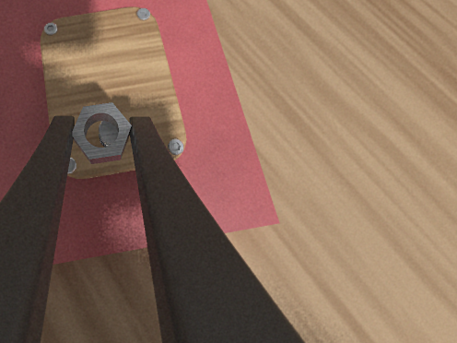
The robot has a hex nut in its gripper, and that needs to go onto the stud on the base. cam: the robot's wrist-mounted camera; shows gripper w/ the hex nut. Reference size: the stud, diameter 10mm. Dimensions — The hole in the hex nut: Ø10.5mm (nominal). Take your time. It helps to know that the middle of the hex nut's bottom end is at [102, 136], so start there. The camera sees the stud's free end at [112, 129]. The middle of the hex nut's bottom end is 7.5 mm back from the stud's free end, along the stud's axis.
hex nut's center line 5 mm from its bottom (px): [101, 132]
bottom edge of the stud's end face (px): [113, 144]
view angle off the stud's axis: 9 degrees
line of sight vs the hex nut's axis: 14 degrees
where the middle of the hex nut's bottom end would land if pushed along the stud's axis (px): [102, 139]

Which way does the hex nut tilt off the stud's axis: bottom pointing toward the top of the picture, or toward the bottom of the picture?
down

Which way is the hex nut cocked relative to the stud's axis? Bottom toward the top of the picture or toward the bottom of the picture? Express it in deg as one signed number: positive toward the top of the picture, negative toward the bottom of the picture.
-6

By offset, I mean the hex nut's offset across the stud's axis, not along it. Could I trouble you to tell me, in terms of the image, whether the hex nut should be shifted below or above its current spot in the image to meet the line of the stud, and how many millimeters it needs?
Above, 3.3 mm

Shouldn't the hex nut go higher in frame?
Yes
